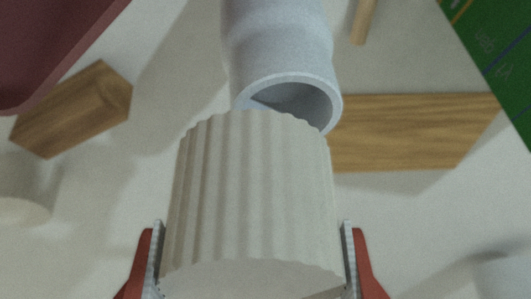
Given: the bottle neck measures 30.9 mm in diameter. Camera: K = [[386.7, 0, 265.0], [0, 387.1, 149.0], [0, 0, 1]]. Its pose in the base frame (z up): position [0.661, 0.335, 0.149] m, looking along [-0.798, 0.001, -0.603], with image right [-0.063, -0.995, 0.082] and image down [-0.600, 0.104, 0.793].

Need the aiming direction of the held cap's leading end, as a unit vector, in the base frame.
[0.01, -0.08, -1.00]

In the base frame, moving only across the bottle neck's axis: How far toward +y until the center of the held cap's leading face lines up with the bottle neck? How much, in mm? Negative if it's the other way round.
-9.8

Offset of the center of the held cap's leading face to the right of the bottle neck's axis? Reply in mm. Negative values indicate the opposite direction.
-9.7

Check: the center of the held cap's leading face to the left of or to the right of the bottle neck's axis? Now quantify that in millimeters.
left, 9.7 mm

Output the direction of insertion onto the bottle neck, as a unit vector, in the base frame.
[0.00, 0.00, -1.00]

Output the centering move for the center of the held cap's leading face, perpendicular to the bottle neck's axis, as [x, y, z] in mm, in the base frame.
[-2.5, -9.8, 0.0]

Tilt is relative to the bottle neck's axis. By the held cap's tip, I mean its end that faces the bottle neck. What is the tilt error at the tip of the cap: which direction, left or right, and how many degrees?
Right, 4°

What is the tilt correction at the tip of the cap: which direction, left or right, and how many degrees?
Left, 4°

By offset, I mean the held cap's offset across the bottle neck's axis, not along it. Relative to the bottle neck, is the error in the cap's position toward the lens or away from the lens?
Toward the lens

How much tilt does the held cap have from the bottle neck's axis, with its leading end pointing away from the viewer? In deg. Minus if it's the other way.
-1

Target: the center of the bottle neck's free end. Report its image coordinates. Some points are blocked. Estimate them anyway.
[286, 116]

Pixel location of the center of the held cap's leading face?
[254, 158]

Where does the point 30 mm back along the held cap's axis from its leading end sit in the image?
[252, 282]

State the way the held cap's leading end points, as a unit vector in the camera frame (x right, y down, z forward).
[-0.01, -0.81, 0.59]

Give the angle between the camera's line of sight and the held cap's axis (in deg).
55 deg

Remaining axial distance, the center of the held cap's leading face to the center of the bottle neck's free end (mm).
14.9 mm

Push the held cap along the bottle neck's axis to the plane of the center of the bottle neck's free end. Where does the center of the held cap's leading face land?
[250, 114]
